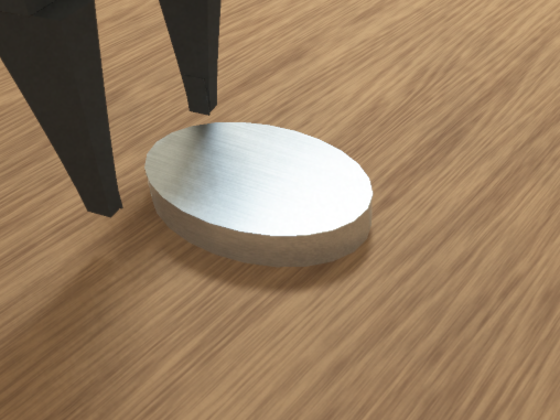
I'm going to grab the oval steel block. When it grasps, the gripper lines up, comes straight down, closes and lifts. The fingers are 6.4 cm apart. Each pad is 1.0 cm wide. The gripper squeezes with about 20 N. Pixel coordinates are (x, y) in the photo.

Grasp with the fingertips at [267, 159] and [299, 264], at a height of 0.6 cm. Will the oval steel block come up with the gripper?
No.
